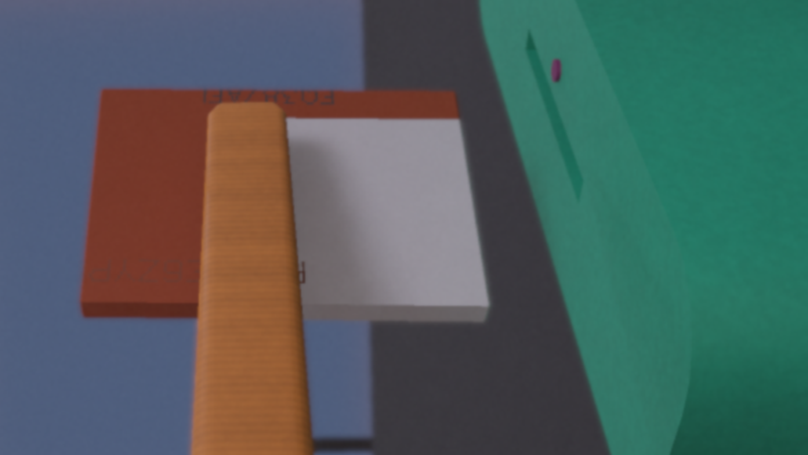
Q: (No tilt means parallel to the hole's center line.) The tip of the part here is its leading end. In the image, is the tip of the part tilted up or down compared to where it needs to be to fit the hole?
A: down
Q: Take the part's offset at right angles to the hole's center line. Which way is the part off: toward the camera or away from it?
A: Toward the camera, 6.8 mm.
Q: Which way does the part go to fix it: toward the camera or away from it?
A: Away from the camera, 6.8 mm.
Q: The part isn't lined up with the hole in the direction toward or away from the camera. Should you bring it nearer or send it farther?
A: Farther
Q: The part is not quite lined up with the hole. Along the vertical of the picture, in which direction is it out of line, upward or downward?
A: Downward
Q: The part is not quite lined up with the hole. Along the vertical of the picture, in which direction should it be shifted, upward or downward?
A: Upward
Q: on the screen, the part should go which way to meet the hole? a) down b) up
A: b
